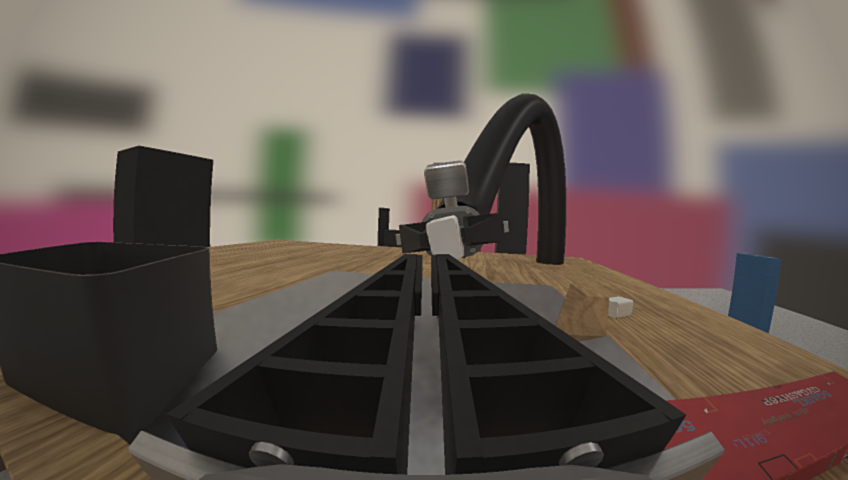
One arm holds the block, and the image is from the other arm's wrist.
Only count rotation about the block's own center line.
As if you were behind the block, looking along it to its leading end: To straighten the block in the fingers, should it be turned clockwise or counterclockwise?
counterclockwise
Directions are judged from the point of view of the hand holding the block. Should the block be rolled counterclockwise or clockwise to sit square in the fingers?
counterclockwise
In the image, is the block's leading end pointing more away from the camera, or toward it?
toward
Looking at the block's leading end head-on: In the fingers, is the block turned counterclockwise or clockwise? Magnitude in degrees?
6° counterclockwise
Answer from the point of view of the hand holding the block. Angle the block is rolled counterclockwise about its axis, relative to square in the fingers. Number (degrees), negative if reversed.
-6
